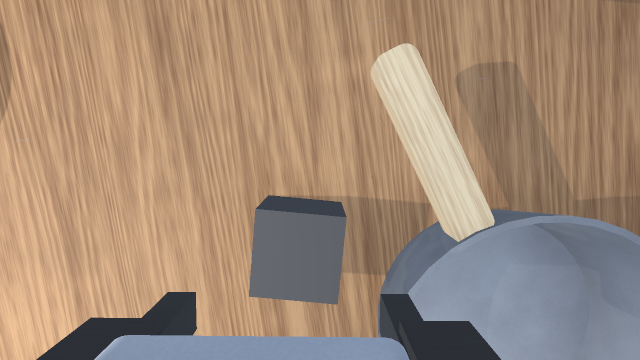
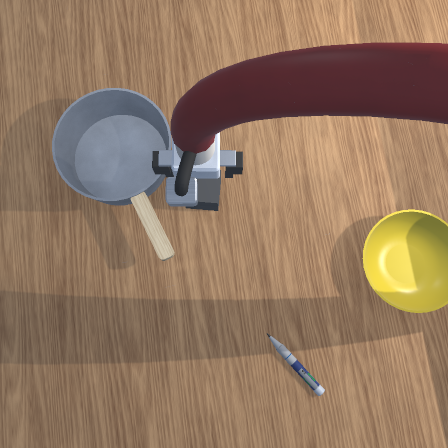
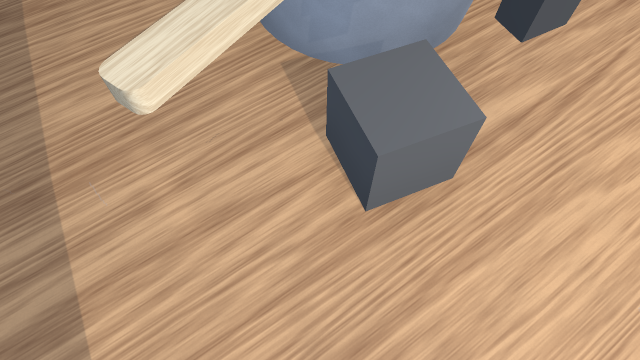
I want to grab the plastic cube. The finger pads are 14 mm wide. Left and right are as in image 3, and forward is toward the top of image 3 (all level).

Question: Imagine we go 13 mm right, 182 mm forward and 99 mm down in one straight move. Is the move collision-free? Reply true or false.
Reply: false
